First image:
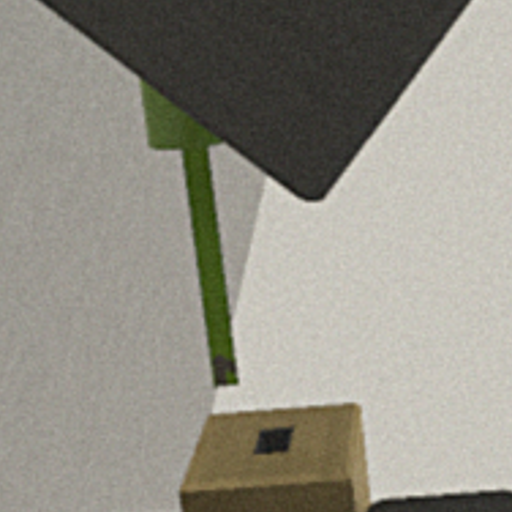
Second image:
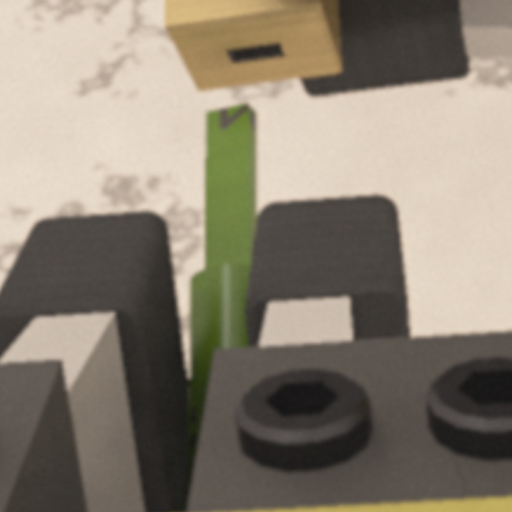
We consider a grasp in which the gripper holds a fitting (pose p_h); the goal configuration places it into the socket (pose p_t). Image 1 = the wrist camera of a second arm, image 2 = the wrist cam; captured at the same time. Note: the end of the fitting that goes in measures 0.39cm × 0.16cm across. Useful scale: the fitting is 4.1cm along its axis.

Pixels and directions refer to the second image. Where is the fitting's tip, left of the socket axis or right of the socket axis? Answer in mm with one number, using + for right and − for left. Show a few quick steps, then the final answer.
Leading end at [231, 111], socket at [255, 53]
Gap along the axis ≈ 3.3 mm
Pushed straight in, it lands at [230, 76]
Its miss has a component of 25.9 px left
Scale that way ≈ 12.08 px/mm
Offset = 25.9 / 12.08 = 2.1 mm
Answer: -2.1
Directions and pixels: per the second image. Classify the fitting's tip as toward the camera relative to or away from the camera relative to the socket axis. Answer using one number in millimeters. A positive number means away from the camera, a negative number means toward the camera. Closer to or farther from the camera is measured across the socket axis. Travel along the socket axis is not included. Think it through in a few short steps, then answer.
The second image: leading end at [231, 111], socket at [255, 53]
The first image: leading end at [225, 378], socket at [274, 440]
Let g be the gap along the axis, d the offset away from the second image's camera, and s the offset to the right in the second image
s ≈ -2.1 mm
In the second image it looks 4.7 mm out along the axis: 0.85 g + 0.53 d + 0.01 s = 4.7
In the first image it looks -2.6 mm across the axis (right is positive): -0.94 d - 0.35 s = -2.6
Solving: g = 3.3 mm, d = 3.5 mm
Answer: 3.5
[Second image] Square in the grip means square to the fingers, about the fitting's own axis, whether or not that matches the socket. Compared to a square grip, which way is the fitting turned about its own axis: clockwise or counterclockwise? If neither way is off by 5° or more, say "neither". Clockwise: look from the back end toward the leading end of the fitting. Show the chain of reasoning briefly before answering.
Across its leading end, its midline runs from [209, 115] to [252, 106]
Square in the fingers, that would run from [207, 112] to [254, 109]
So it's rolled about 16° counterclockwise
Answer: Counterclockwise
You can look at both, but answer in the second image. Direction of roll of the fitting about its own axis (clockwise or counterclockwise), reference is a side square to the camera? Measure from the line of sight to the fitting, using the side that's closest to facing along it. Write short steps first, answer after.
Across its leading end, its midline runs from [209, 115] to [252, 106]
Square to the camera, that would run from [207, 110] to [254, 111]
So it's rolled about 24° counterclockwise
Answer: Counterclockwise
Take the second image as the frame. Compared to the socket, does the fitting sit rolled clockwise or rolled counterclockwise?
Counterclockwise
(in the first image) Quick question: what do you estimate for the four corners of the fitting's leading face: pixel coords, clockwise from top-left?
[210, 371], [236, 367], [240, 385], [213, 389]
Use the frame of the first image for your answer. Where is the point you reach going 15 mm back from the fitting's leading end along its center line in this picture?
[193, 139]
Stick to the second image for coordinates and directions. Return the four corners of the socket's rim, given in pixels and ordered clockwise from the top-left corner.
[228, 50], [278, 43], [283, 55], [233, 62]
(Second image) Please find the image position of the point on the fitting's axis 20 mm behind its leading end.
[231, 340]
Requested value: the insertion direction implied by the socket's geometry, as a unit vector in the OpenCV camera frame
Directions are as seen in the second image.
[-0.03, -0.88, 0.46]
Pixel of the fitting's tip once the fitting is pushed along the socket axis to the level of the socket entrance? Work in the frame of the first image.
[231, 427]
